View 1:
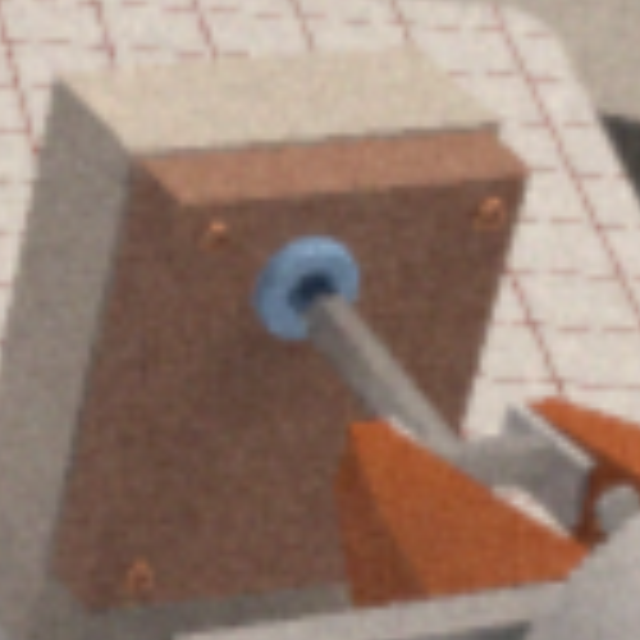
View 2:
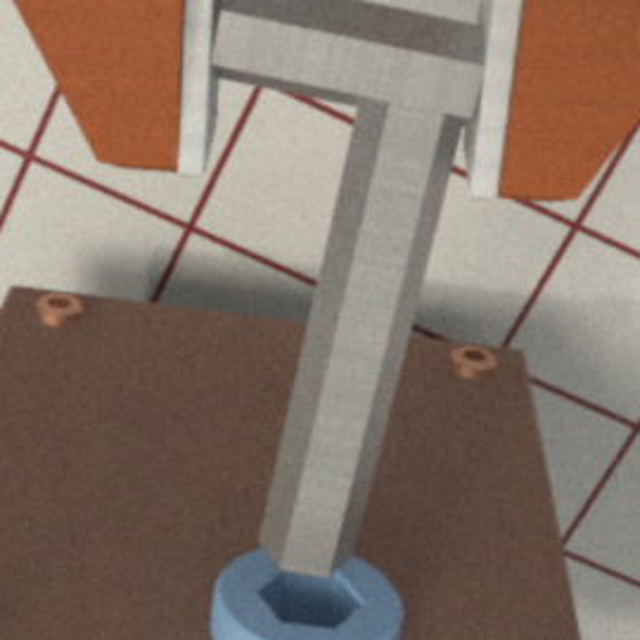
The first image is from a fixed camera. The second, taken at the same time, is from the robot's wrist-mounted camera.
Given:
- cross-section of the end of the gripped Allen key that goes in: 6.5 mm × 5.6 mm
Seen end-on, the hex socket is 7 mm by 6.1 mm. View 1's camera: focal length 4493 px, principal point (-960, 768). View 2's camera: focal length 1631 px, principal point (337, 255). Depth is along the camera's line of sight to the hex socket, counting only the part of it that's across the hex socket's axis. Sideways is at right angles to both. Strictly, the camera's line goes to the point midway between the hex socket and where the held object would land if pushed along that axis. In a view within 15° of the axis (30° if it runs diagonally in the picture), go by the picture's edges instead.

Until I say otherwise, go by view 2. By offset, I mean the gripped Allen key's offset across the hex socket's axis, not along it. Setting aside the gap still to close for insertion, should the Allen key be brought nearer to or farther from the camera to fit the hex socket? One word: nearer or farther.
nearer
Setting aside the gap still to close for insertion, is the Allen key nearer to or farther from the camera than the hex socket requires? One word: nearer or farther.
farther
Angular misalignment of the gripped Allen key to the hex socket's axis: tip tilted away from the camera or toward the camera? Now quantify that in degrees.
toward, 2°
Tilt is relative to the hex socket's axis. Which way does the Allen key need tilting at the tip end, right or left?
Right
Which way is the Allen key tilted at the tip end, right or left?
Left
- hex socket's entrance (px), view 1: (312, 295)
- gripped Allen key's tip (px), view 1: (322, 314)
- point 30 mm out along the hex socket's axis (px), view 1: (432, 417)
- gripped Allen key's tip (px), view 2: (304, 555)
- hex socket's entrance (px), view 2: (309, 595)
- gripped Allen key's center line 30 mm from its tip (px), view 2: (403, 145)
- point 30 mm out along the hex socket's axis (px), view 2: (374, 187)
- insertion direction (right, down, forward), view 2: [-0.14, 0.90, 0.41]
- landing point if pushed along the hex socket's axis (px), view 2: (300, 580)
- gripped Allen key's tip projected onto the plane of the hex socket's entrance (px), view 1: (314, 305)
